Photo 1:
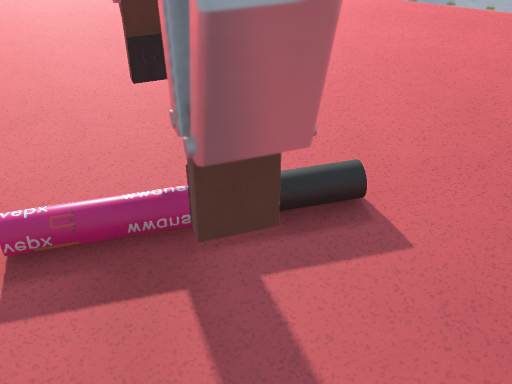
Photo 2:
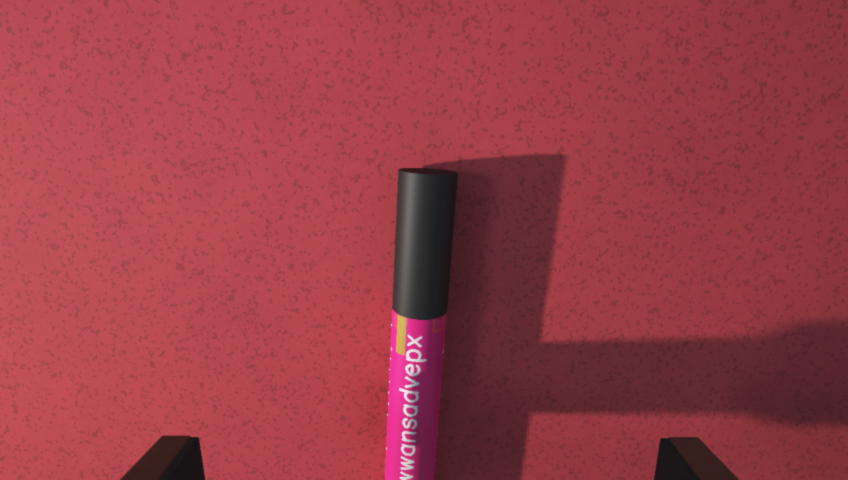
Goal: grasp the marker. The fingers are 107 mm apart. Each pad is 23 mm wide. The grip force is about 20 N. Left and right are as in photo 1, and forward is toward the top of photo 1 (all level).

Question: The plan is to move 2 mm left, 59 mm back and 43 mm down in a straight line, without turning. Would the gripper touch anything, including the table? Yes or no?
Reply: Yes
